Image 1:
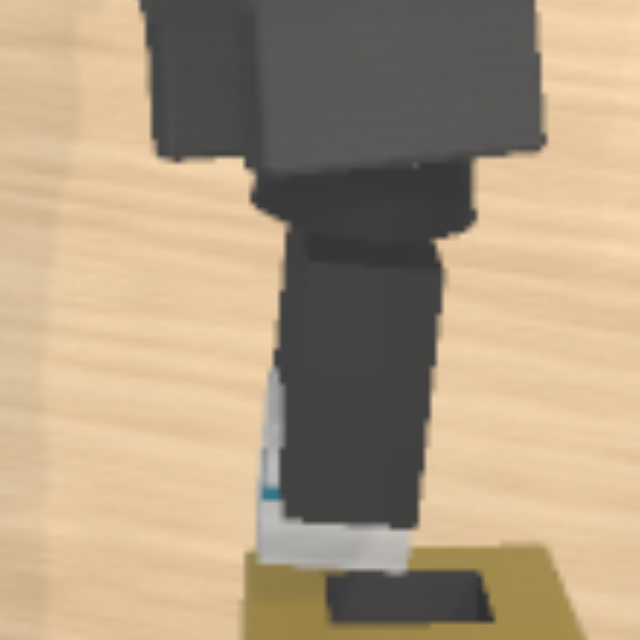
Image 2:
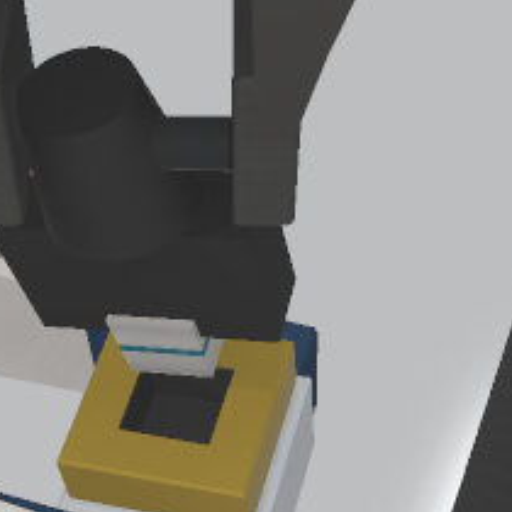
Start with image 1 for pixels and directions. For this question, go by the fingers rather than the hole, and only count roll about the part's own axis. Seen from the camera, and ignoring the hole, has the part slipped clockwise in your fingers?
Yes

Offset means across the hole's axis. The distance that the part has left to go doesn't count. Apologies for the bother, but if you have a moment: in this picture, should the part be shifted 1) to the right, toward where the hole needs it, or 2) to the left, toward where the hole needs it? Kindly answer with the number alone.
1

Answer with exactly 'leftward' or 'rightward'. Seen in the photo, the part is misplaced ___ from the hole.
leftward

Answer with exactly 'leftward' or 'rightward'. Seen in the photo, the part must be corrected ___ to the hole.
rightward

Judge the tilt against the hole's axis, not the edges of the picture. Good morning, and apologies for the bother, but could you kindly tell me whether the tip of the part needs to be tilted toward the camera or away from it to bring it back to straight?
Toward

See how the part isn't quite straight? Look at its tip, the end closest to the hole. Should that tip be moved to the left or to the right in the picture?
Right

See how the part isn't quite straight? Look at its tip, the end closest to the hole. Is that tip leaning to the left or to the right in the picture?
Left
